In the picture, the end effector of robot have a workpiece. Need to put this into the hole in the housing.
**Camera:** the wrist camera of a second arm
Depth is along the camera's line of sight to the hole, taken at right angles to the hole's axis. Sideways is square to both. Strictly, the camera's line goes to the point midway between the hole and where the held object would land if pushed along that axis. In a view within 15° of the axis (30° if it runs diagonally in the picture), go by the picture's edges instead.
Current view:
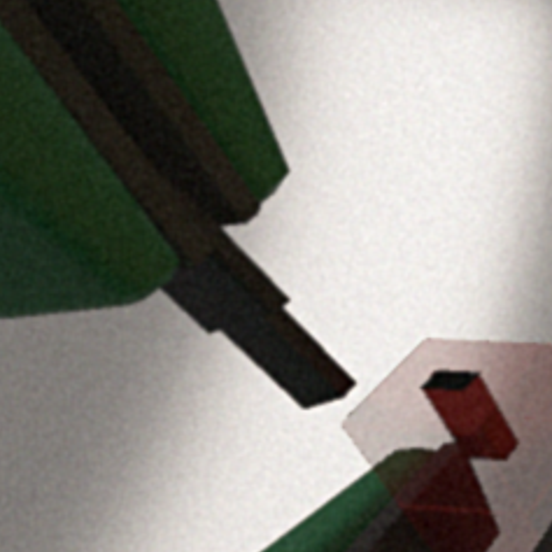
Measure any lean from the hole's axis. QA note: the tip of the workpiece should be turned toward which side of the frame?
Left
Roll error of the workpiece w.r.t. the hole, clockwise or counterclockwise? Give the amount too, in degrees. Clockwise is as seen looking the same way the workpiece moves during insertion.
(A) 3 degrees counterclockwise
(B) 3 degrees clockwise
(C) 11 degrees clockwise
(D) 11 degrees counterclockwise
D
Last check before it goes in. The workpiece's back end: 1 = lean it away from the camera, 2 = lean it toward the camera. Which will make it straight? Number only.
2
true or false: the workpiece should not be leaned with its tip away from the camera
false
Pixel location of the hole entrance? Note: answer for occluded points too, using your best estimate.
(450, 380)
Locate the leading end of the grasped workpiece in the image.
(331, 396)
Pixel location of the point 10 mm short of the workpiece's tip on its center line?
(231, 298)
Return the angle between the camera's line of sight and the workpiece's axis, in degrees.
70 degrees
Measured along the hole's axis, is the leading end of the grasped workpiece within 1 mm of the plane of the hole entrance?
yes
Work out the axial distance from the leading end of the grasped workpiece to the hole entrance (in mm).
0.6 mm
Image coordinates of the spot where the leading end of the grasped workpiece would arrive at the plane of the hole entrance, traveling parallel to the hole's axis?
(335, 402)
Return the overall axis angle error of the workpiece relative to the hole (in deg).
15 degrees
